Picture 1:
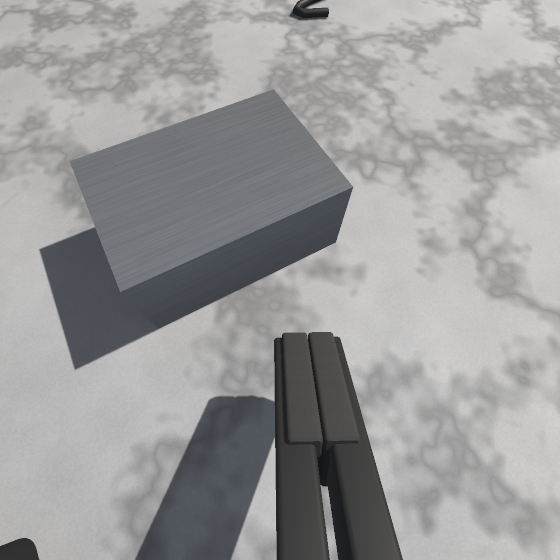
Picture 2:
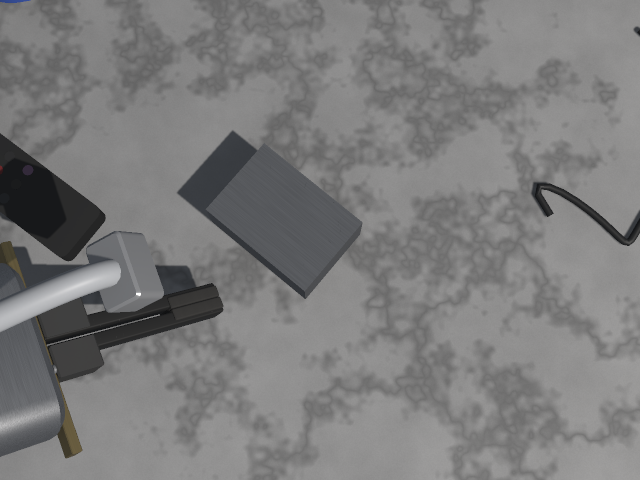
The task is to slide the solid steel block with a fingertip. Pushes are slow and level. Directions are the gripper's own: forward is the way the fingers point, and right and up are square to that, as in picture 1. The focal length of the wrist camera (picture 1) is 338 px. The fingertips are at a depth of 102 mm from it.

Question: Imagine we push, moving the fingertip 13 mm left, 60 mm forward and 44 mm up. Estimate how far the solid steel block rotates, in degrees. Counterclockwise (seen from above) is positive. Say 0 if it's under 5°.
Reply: 36

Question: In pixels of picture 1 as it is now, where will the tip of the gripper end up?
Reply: [264, 166]

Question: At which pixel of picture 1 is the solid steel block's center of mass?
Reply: [217, 206]

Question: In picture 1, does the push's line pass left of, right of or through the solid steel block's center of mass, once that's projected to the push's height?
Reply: Right of it
